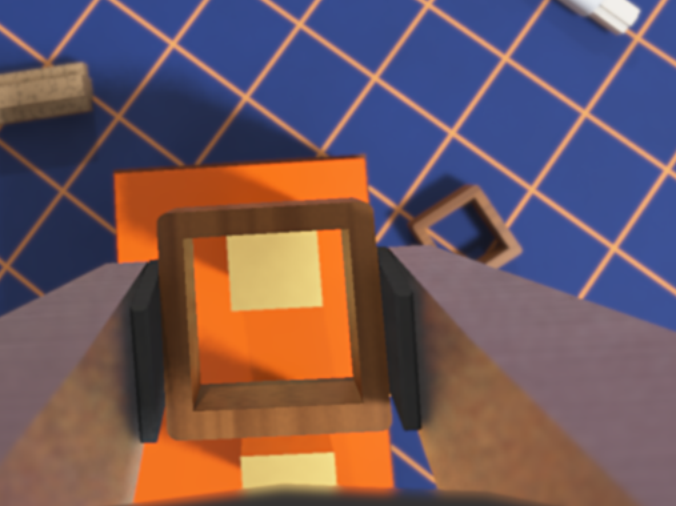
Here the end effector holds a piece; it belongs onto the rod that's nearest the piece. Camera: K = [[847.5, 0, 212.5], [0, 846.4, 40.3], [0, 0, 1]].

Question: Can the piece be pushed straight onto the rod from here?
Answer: Yes. It's lined up and straight, so slide it straight on.
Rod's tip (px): [273, 261]
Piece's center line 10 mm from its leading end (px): [271, 313]
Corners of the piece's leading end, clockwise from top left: [167, 208], [361, 196], [379, 401], [178, 410]

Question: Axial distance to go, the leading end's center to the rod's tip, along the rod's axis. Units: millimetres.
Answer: Hard to tell when looking along the axis: roughly 54 to 75 mm. A look from the side would settle it.
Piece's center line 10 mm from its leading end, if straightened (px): [271, 313]
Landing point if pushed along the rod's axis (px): [268, 259]
